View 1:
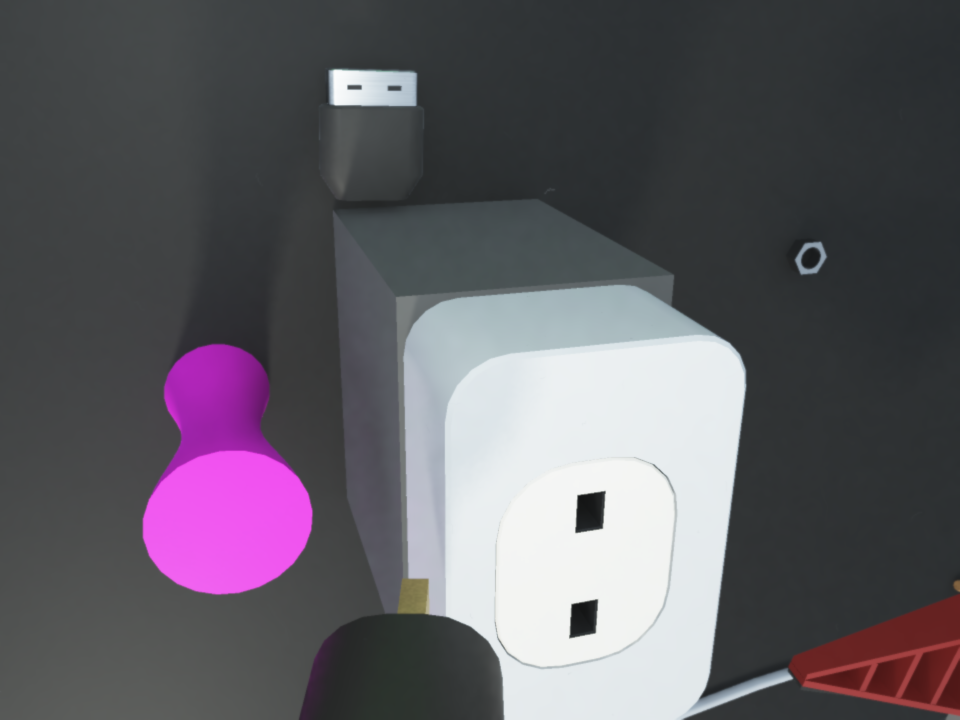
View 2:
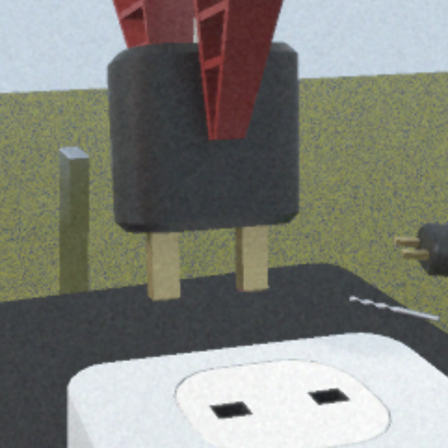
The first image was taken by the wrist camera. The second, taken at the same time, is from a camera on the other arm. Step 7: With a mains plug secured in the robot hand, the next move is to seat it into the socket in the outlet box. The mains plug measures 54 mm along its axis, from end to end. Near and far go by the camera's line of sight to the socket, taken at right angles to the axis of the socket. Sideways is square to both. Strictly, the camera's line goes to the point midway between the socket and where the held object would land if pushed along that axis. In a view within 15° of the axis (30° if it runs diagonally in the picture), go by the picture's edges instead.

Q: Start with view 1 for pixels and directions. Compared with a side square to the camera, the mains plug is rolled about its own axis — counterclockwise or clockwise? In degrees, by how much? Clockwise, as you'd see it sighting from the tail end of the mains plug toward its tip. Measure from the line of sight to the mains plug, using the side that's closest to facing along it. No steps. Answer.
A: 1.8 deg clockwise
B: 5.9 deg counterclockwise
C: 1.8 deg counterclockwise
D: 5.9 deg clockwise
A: B

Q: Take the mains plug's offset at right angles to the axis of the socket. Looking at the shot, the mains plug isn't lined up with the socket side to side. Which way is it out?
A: Left

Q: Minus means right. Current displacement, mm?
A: 31.2 mm

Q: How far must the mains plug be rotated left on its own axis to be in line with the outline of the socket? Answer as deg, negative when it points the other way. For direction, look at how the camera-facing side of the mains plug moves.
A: -0.5

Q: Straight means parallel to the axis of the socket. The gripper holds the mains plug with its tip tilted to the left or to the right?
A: The tip is tilted to the right.

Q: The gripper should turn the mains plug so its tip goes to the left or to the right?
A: So the tip goes to the left.

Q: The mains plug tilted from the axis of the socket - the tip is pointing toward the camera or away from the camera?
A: away

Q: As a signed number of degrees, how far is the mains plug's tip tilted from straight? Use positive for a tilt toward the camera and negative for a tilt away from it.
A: -7.4°

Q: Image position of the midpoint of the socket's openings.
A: [586, 566]

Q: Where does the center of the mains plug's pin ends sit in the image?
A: [417, 653]

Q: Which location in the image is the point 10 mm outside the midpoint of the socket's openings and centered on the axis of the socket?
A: [610, 600]

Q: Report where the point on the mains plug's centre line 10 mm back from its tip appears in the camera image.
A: [413, 698]

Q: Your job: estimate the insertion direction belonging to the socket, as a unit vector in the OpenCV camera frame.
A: [-0.29, -0.35, 0.89]

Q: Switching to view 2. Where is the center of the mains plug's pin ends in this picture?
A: [208, 294]

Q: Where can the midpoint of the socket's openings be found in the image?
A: [280, 403]

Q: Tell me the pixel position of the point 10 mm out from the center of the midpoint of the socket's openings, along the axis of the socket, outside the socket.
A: [286, 360]

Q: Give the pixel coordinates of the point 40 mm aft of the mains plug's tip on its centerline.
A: [203, 116]

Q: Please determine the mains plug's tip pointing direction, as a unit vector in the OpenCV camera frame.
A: [0.06, 0.98, 0.20]

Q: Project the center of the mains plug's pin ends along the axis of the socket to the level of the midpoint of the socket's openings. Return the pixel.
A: [205, 333]

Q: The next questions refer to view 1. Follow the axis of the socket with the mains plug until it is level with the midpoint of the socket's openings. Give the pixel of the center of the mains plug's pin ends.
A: [403, 614]

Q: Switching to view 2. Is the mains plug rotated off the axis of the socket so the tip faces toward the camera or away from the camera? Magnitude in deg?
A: toward, 15.2 deg

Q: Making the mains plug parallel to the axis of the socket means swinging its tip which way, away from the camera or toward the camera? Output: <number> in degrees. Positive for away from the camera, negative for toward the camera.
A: +15.2
